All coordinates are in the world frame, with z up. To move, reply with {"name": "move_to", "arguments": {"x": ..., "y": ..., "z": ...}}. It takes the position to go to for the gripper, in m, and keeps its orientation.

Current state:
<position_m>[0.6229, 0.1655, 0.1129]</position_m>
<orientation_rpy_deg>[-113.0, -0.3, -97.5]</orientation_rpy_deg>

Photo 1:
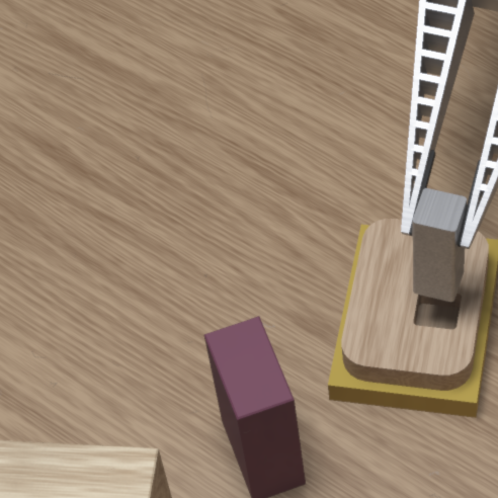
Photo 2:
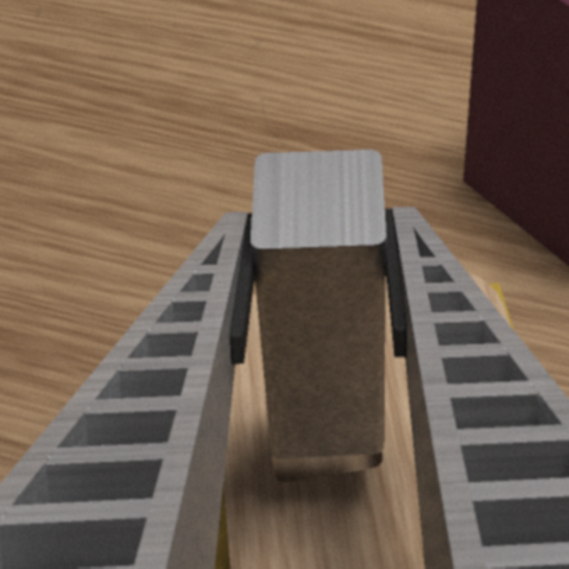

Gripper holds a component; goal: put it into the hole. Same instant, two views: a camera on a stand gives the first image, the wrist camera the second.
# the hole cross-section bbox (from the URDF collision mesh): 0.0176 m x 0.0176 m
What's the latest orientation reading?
[-113.0, -0.3, -97.5]
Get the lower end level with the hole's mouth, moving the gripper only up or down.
{"name": "move_to", "arguments": {"x": 0.6229, "y": 0.1655, "z": 0.0999}}
